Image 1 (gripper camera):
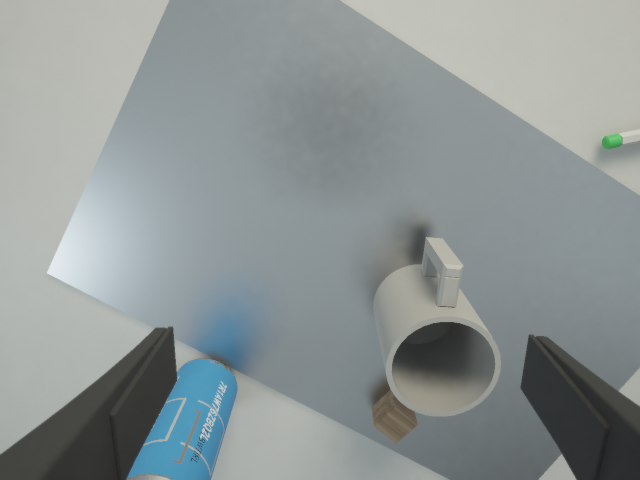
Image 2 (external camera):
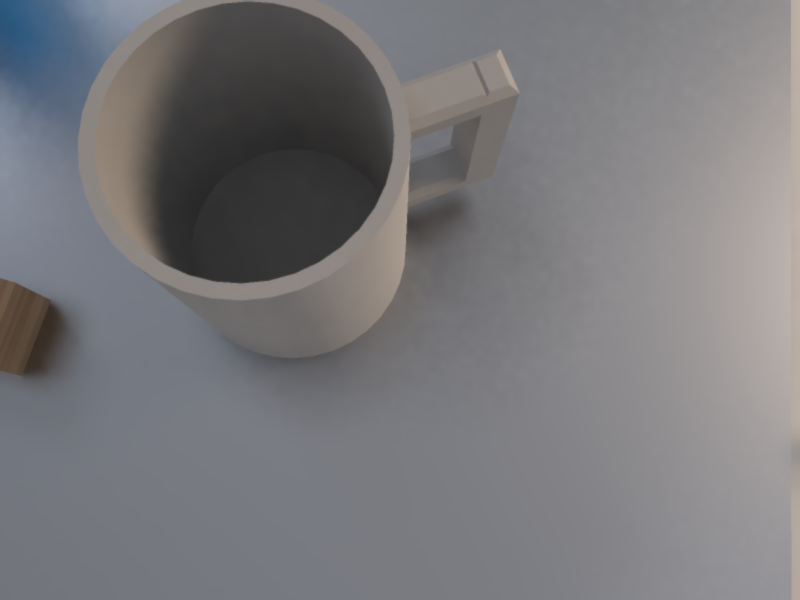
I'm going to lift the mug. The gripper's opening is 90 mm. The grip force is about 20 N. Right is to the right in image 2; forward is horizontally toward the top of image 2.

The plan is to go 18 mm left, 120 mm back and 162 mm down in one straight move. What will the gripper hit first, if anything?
The mug
